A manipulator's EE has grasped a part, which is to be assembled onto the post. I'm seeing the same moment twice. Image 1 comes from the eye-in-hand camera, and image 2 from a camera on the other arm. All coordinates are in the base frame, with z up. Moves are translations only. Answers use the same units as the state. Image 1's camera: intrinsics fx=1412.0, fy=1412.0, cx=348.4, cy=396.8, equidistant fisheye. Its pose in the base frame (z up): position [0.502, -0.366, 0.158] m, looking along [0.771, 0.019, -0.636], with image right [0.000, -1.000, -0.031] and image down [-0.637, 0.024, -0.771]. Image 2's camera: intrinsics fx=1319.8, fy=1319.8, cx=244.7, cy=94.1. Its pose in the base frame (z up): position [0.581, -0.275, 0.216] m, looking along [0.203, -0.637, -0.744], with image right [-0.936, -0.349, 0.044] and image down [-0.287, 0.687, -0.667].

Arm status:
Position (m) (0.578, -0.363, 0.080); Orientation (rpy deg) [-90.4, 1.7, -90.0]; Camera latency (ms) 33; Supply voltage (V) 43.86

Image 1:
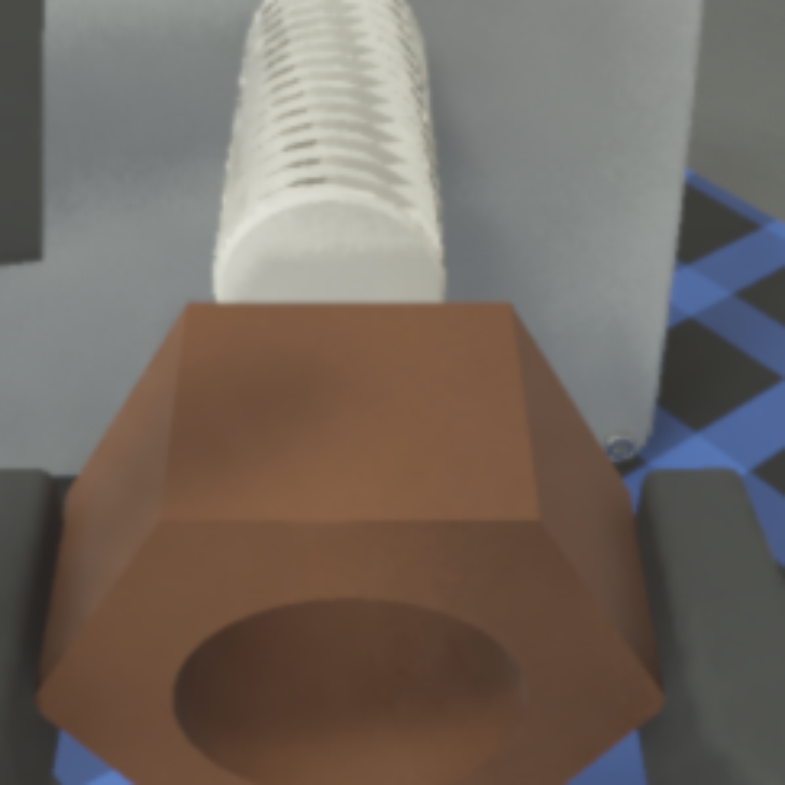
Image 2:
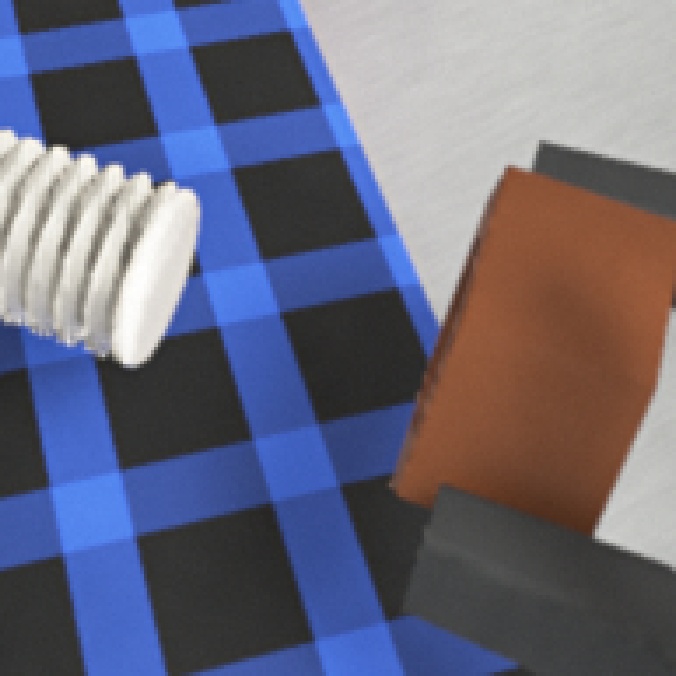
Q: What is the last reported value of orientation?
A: [-90.4, 1.7, -90.0]
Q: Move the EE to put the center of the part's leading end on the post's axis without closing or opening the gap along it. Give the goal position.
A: (0.578, -0.361, 0.074)
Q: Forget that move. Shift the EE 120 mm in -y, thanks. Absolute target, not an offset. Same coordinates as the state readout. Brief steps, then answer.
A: Now at (0.578, -0.363, 0.080)
Move by (0.000, -0.120, 0.000)
x: 0.578 + 0.000 = 0.578
y: -0.363 - 0.120 = -0.483
z: 0.080 + 0.000 = 0.080
=> (0.578, -0.483, 0.080)
